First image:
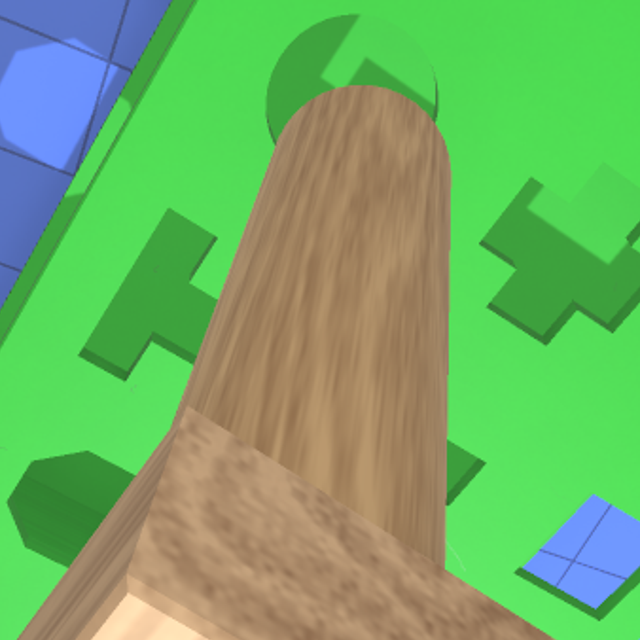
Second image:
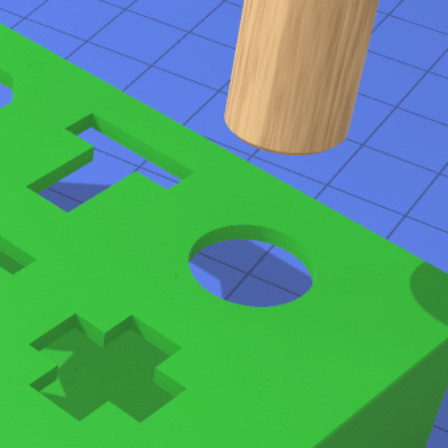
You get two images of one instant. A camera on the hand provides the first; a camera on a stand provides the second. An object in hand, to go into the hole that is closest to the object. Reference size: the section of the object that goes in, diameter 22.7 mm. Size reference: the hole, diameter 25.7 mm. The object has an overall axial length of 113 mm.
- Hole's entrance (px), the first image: [352, 106]
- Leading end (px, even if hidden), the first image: [361, 175]
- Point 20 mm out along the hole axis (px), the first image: [359, 150]
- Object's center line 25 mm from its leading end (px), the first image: [346, 251]
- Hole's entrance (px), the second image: [252, 264]
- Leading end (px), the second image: [284, 128]
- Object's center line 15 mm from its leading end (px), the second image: [300, 52]
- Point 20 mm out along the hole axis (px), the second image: [268, 183]
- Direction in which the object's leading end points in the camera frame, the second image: [-0.03, 0.75, 0.66]
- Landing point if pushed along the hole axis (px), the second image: [257, 263]
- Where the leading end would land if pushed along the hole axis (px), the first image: [348, 100]
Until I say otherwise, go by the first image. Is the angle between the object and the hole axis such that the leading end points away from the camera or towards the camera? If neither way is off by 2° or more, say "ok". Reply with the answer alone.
ok
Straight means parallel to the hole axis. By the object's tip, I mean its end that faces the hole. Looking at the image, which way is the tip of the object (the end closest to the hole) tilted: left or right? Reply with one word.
right
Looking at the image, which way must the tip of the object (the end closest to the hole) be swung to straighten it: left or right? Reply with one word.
left
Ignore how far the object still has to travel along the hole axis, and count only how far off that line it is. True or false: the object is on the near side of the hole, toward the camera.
True
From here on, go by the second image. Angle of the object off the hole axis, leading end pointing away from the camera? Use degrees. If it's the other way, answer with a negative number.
-7.0
